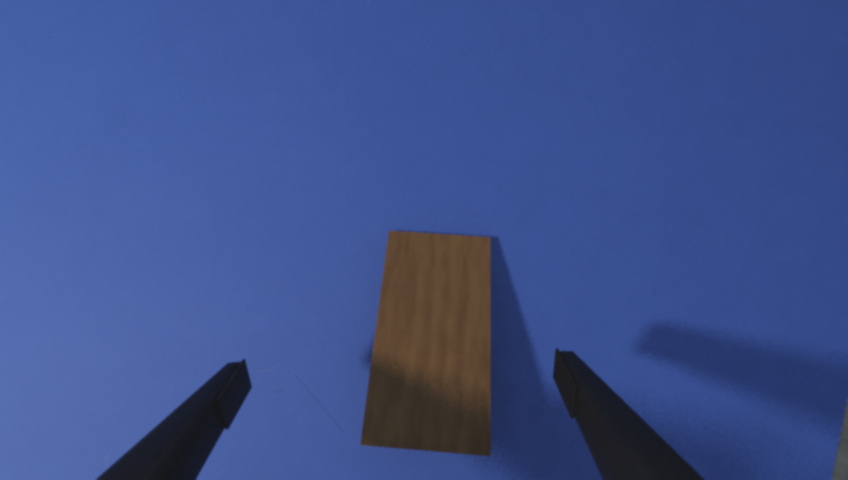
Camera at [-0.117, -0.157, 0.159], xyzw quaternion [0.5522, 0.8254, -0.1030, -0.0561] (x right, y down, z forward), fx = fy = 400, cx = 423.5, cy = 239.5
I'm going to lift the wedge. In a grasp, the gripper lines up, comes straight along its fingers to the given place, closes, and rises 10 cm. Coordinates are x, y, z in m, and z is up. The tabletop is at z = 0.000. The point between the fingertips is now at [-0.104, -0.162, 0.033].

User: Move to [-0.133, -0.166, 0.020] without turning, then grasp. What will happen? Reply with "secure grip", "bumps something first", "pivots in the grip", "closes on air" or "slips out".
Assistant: closes on air

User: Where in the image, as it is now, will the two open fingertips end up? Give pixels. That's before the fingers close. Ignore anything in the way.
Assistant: [294, 285] and [557, 275]

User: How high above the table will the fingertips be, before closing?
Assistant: 0.020 m

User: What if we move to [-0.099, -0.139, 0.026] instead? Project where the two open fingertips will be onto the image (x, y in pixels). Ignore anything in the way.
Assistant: [314, 416] and [612, 407]

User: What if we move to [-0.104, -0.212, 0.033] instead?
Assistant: [109, 308] and [400, 298]
